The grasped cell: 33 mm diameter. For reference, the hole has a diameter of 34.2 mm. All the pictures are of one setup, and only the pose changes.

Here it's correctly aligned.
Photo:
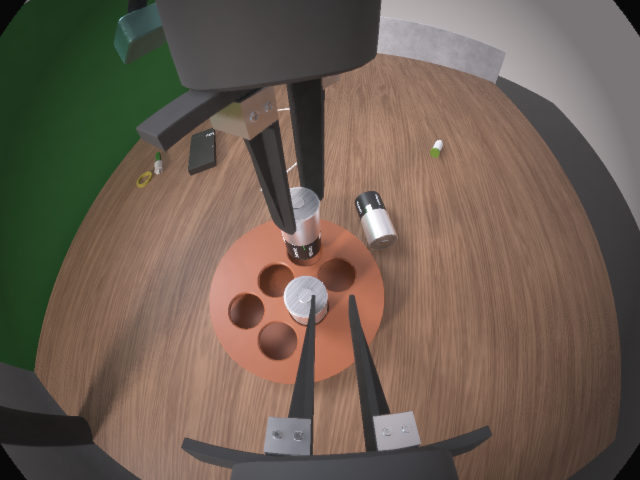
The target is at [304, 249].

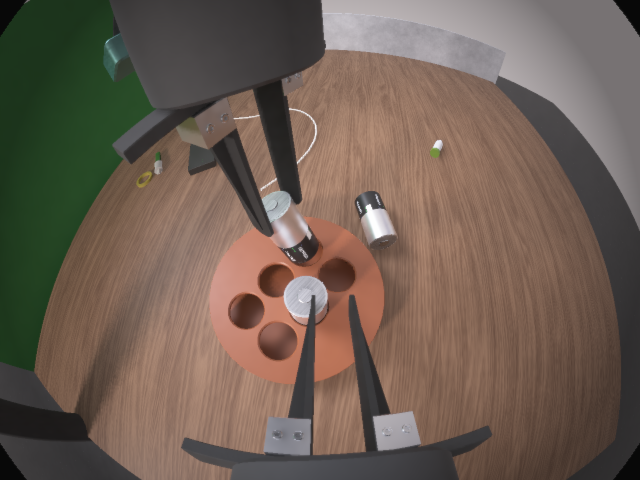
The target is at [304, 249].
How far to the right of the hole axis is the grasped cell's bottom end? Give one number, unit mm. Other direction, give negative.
-1.7

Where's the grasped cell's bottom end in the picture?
[302, 248]

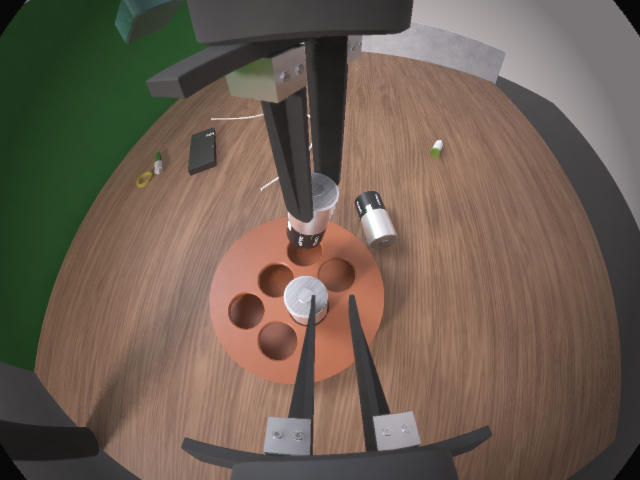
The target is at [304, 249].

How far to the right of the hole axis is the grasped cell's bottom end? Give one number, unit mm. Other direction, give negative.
2.8

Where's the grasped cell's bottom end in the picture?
[304, 232]

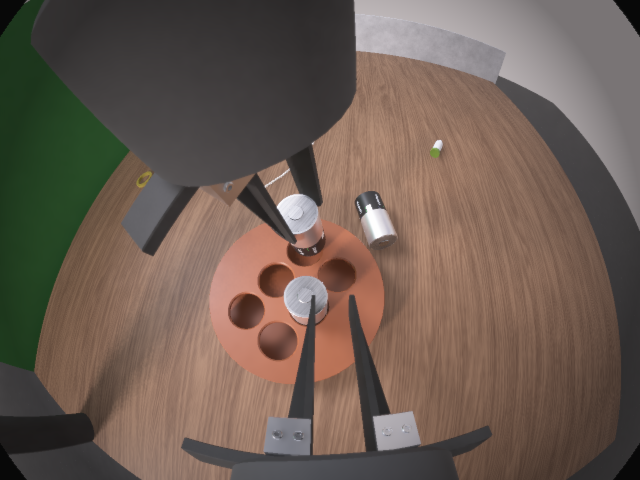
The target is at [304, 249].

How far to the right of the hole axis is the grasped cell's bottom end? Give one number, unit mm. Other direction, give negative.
5.5

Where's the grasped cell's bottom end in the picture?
[308, 240]

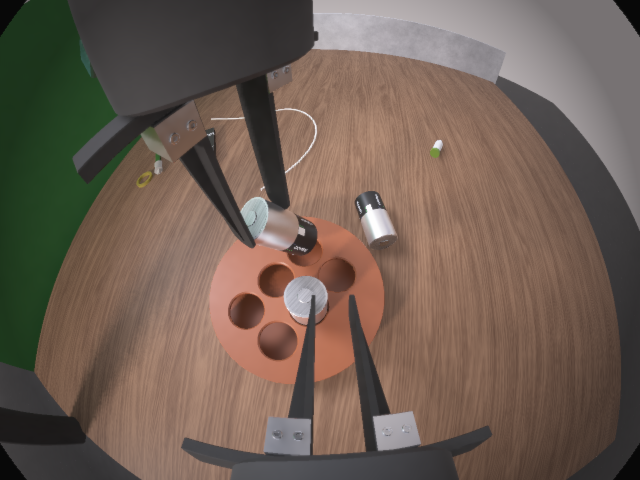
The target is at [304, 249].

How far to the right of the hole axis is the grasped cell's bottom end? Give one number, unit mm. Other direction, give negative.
-0.2

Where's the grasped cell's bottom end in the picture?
[302, 237]

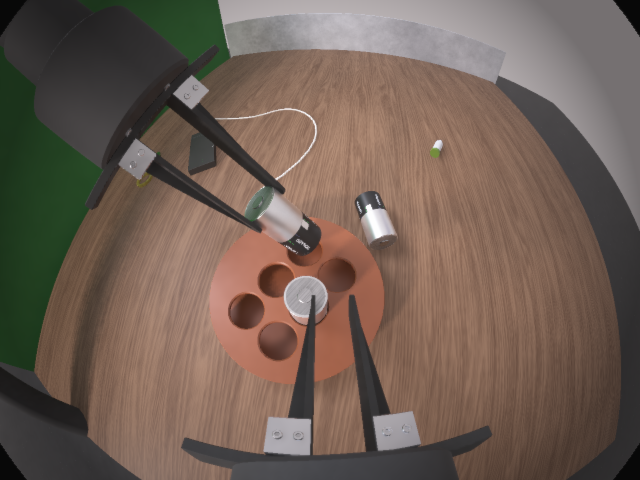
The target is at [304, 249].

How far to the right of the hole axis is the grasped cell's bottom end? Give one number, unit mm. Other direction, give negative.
3.4

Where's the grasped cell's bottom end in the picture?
[306, 239]

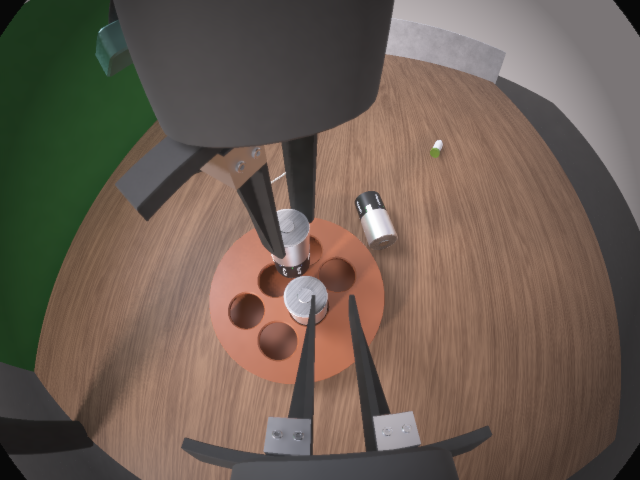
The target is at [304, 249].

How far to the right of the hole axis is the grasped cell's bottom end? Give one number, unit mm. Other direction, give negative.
-14.1

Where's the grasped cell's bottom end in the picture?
[292, 262]

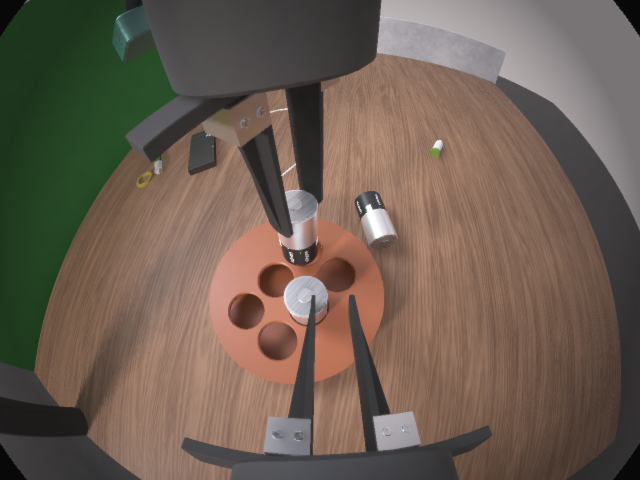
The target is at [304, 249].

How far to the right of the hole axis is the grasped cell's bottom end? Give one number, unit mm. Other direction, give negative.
-4.1

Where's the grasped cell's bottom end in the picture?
[300, 250]
